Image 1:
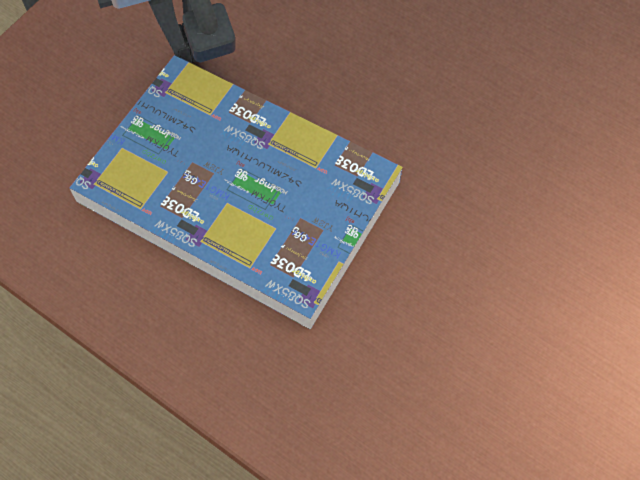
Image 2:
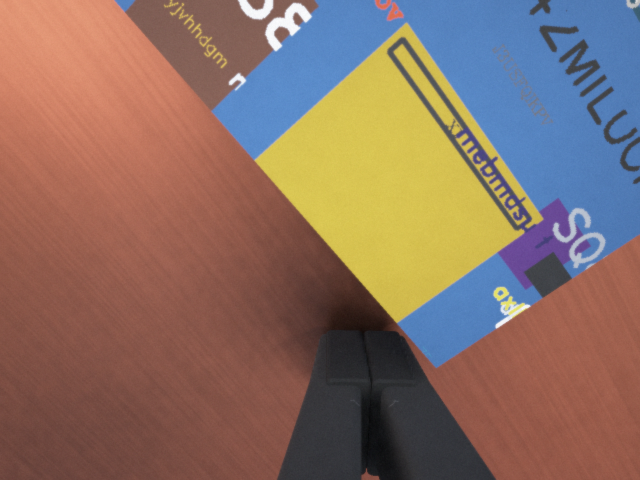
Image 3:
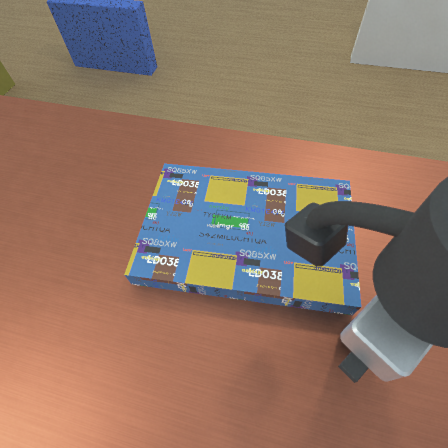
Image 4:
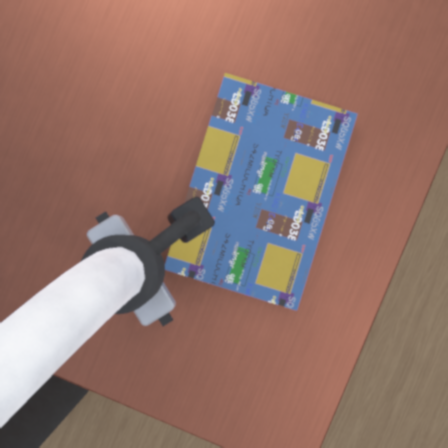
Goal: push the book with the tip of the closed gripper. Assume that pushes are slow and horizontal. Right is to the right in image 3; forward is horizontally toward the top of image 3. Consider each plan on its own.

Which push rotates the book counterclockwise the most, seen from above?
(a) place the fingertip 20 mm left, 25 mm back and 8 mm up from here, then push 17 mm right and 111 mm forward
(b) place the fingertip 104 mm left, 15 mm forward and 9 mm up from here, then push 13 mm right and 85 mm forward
(a)

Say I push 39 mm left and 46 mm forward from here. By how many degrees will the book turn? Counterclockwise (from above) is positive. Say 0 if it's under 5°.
14

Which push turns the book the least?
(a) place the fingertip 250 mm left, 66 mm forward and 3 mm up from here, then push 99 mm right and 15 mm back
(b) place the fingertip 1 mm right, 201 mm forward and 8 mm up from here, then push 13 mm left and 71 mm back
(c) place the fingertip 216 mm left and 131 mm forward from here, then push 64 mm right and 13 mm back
(c)

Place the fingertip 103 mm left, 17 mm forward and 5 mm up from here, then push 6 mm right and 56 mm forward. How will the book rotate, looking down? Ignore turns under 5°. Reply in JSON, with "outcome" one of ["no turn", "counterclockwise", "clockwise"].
{"outcome": "no turn"}

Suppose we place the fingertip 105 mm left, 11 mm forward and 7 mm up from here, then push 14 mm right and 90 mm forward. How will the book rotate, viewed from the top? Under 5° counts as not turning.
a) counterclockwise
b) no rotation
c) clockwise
b

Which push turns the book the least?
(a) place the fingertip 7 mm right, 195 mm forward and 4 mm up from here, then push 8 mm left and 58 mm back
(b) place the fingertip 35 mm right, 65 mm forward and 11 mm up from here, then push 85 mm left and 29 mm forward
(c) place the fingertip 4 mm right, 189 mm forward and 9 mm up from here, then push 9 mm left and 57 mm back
(b)

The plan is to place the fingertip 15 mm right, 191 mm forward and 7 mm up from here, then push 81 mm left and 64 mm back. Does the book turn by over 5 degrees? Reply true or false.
true

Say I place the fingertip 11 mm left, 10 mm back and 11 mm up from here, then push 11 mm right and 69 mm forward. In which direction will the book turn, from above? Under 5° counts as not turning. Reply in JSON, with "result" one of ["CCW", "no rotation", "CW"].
{"result": "CCW"}

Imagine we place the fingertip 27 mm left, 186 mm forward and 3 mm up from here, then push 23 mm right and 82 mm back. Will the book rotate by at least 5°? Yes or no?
Yes

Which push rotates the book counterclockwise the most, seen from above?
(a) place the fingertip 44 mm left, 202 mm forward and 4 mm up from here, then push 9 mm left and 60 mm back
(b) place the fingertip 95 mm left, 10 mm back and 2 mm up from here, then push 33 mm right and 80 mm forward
(b)
